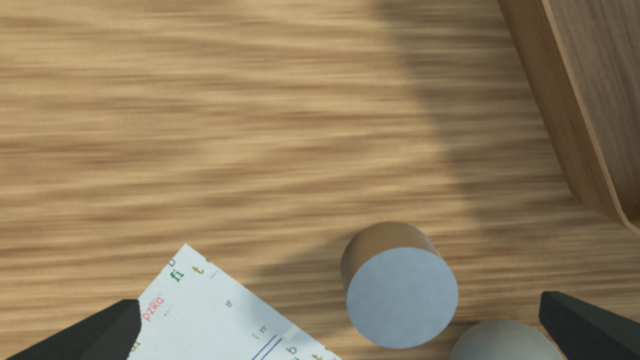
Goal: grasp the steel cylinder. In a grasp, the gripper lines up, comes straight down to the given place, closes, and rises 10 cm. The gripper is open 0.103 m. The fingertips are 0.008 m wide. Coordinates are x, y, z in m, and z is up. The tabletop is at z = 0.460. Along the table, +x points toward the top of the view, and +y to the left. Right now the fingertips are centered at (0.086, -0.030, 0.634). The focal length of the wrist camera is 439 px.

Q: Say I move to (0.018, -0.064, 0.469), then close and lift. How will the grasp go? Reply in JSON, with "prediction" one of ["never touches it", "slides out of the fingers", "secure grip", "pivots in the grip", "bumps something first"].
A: {"prediction": "secure grip"}
